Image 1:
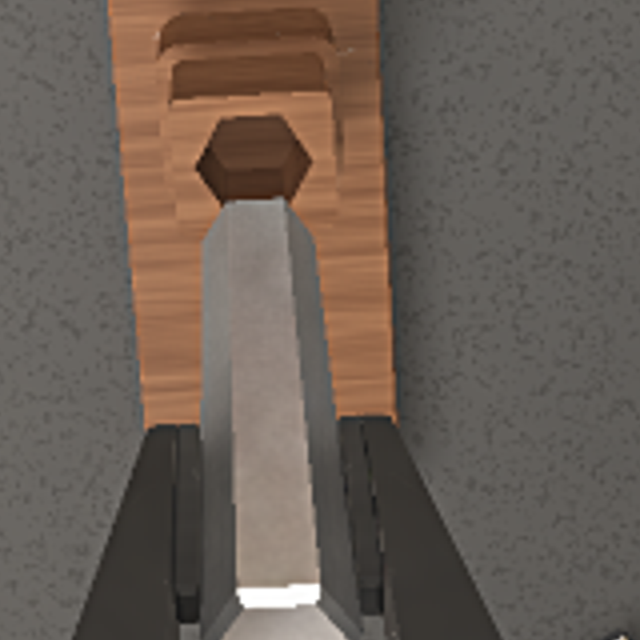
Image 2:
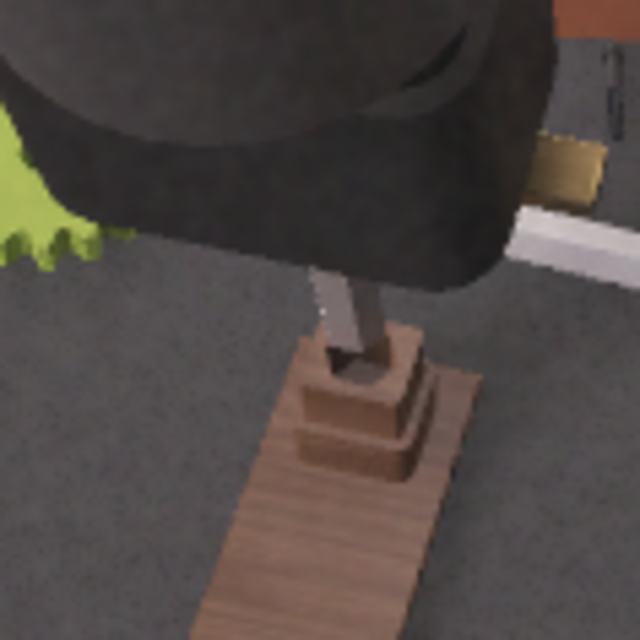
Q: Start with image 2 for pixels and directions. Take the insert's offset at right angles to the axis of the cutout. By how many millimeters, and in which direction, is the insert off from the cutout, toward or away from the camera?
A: 1.8 mm toward the camera
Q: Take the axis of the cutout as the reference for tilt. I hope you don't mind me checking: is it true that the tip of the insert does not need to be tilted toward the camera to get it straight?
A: No
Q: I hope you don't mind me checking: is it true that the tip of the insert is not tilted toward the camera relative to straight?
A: Yes
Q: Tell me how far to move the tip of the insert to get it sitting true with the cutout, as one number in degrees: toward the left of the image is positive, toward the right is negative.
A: 3.6°
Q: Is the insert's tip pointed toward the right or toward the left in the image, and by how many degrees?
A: Toward the right, 3.6°
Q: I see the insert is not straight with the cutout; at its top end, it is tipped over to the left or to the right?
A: It is tipped to the left.
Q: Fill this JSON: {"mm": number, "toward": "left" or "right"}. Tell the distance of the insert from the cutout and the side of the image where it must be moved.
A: {"mm": 0.8, "toward": "right"}
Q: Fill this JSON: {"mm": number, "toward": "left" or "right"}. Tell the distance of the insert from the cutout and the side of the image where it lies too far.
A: {"mm": 0.8, "toward": "left"}
